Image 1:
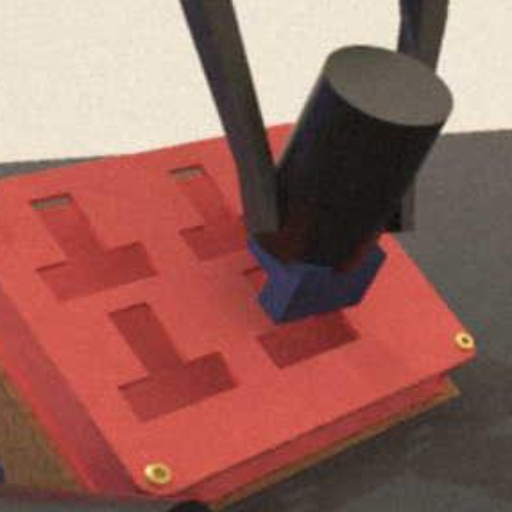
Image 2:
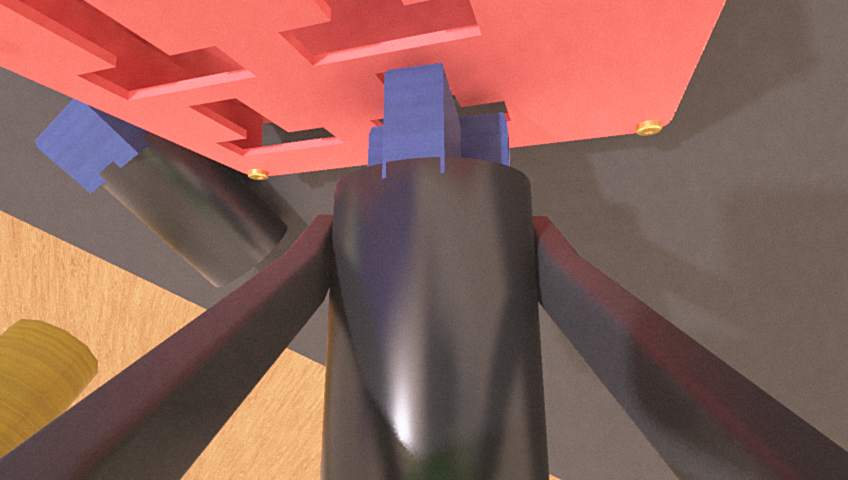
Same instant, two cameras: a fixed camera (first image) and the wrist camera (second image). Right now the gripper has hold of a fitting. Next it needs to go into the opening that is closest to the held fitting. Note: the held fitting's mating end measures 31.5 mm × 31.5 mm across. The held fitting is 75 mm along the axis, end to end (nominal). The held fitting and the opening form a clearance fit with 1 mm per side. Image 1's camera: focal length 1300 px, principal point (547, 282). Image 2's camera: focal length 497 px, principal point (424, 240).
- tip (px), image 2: (430, 107)
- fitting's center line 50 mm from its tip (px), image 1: (354, 153)
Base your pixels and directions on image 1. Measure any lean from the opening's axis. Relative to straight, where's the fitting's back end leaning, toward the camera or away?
It's leaning away from the camera.
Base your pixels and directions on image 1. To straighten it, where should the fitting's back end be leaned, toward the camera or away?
It should be leaned toward the camera.
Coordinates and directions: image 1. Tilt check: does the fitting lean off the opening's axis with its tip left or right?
right
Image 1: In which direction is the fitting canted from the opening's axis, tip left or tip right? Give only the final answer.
right
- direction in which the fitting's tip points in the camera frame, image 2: [0.00, -0.96, 0.27]
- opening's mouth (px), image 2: (429, 103)
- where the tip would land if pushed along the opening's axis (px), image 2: (430, 87)
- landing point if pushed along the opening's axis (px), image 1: (281, 288)
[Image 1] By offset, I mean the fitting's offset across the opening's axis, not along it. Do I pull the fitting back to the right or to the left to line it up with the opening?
right
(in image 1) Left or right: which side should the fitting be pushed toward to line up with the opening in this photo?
right
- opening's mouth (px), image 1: (289, 309)
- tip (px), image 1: (288, 279)
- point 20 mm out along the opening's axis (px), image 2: (430, 186)
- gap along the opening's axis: 5 mm
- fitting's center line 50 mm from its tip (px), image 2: (432, 345)
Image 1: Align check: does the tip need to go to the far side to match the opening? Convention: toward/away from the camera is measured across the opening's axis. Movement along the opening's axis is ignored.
no
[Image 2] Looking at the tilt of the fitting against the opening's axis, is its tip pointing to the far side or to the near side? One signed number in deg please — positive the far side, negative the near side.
6.3
